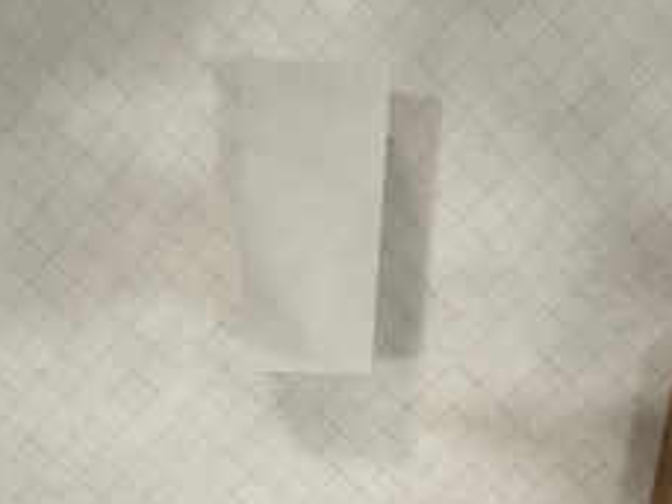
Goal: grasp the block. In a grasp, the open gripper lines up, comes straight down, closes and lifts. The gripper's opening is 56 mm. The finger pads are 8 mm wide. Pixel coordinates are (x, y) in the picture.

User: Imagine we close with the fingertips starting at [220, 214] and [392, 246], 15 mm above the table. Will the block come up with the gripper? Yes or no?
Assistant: Yes
